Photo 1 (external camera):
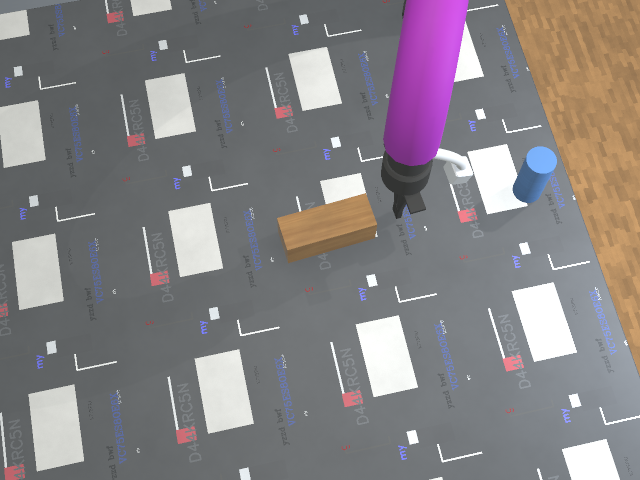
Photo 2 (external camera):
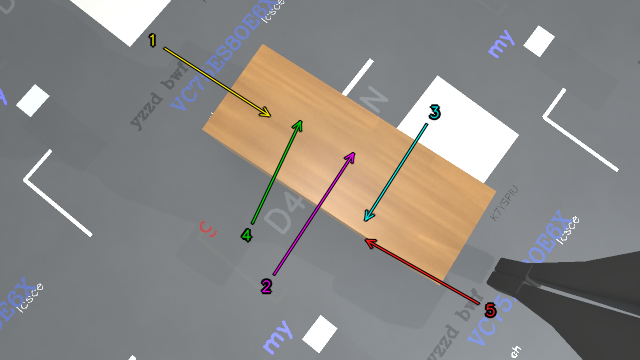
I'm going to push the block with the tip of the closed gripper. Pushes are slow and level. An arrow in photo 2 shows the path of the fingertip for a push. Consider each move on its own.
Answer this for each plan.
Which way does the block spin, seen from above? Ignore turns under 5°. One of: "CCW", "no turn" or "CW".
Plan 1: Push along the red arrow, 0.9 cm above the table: CW
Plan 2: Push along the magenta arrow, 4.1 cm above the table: no turn
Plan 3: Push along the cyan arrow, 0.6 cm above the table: CW
